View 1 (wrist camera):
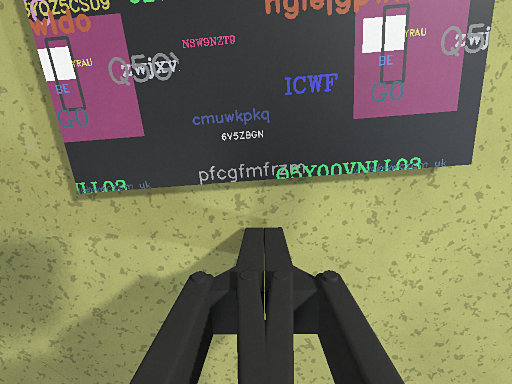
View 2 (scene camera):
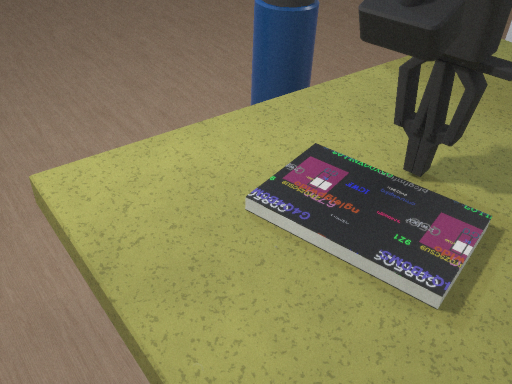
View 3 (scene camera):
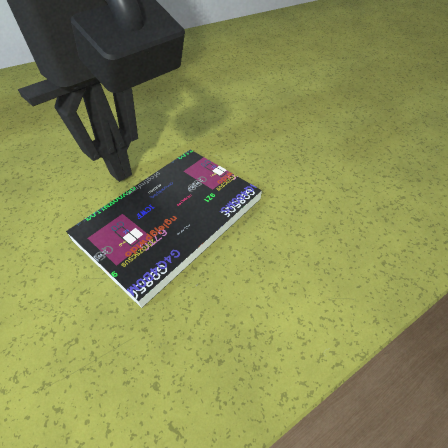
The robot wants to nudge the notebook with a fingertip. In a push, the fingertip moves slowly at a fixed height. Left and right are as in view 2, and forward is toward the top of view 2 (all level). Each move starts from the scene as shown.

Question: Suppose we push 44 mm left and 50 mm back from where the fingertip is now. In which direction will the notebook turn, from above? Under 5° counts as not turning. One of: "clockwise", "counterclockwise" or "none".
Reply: none

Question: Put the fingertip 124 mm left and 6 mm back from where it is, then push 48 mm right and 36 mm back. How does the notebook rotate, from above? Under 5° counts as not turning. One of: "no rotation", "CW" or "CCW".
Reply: no rotation

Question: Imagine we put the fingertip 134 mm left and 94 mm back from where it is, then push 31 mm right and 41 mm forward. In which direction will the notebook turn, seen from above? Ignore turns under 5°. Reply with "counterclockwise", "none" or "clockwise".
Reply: clockwise

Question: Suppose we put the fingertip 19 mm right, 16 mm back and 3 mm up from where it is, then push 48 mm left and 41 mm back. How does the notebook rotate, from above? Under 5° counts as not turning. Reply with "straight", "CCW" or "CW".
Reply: CW

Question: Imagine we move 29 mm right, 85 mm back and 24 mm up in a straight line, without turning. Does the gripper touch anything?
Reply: No

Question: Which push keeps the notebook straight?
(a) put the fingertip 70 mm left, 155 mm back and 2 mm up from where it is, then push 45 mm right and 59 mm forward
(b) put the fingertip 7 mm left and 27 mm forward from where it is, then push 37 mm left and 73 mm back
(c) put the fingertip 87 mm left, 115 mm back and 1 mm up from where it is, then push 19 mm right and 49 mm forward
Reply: (b)

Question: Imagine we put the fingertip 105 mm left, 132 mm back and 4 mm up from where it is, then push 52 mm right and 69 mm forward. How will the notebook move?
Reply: It slides along with almost no turn.

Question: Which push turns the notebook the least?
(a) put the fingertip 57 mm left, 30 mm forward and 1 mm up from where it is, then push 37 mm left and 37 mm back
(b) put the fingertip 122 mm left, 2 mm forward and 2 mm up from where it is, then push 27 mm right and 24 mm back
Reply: (b)

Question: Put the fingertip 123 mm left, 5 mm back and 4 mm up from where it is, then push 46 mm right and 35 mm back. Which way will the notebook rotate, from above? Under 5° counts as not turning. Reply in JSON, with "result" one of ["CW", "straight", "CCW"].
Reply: {"result": "straight"}

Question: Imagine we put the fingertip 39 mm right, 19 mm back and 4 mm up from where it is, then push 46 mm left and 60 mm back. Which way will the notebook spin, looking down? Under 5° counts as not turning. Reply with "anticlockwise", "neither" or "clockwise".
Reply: clockwise

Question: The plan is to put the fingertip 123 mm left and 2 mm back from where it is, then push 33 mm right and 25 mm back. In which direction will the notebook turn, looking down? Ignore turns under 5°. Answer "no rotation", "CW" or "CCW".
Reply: no rotation

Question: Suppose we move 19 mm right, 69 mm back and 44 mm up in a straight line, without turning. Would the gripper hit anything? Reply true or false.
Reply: false
